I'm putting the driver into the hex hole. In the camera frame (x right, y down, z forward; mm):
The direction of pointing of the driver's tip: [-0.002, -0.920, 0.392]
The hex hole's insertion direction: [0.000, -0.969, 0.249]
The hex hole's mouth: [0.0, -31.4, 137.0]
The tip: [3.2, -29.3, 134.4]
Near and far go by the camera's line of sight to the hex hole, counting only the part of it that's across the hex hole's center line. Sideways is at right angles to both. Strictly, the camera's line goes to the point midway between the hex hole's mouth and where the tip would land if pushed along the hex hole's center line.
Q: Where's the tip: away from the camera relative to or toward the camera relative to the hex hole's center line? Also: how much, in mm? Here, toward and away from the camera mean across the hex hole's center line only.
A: Toward, 2 mm

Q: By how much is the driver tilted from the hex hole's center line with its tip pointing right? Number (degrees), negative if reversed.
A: 0

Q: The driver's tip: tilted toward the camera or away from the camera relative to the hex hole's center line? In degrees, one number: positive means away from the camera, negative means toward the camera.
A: +9

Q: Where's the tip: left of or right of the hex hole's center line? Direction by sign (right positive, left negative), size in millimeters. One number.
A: +3
